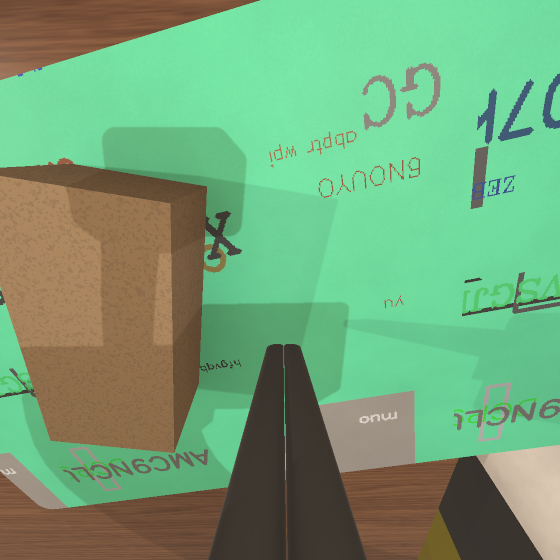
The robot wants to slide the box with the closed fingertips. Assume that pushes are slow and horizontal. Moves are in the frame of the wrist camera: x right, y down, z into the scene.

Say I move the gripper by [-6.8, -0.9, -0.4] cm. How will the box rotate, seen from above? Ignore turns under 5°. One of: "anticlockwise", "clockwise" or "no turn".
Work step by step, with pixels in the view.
The push goes from [283, 348] to [108, 327].
In the view, it goes mostly left.
The center of mass is at [126, 317]. Projected to the push's height, it's at [116, 327].
The push's line passes through the center of mass.
Pushing left, through the center of mass, slides it with almost no turn.
Answer: no turn
